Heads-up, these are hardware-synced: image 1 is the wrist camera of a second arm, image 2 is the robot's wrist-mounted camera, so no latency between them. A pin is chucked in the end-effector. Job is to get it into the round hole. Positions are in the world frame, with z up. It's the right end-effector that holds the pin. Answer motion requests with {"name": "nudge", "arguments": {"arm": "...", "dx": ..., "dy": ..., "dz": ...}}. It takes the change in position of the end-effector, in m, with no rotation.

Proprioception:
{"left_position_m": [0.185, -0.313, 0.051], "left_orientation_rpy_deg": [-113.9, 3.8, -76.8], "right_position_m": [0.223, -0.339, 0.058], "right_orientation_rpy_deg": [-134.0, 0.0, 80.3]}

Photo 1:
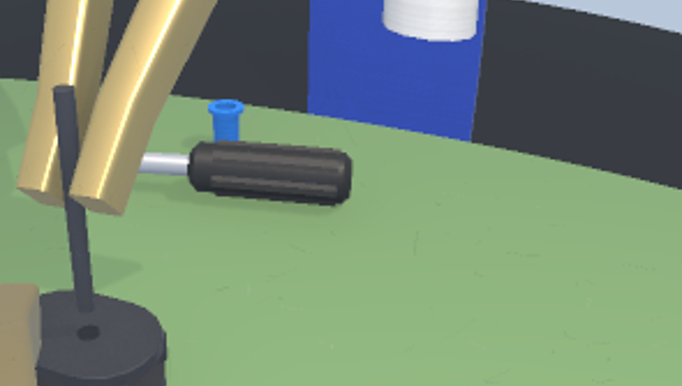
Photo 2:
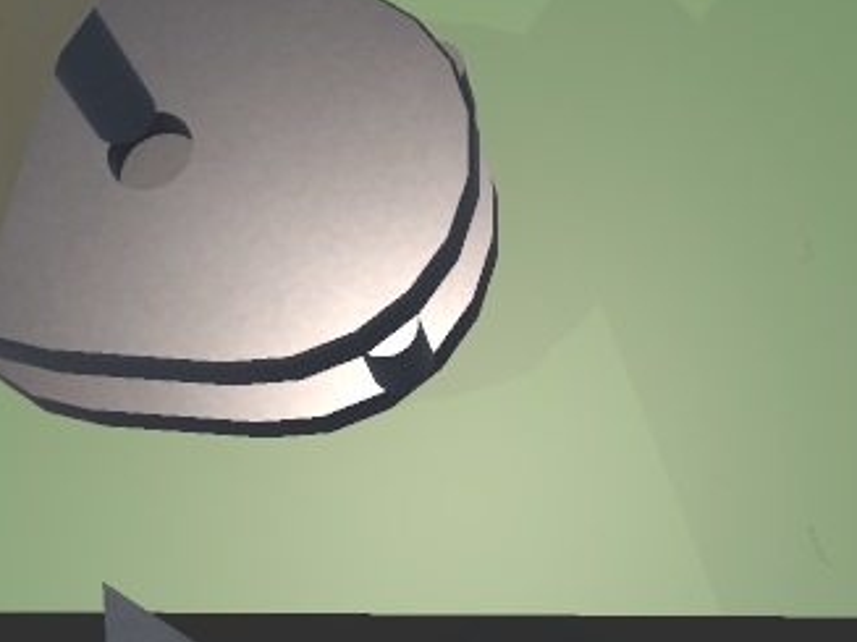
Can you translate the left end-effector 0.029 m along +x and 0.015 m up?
{"name": "nudge", "arguments": {"arm": "left", "dx": 0.029, "dy": 0.000, "dz": 0.015}}

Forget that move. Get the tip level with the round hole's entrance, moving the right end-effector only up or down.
{"name": "nudge", "arguments": {"arm": "right", "dx": 0.000, "dy": 0.000, "dz": -0.008}}
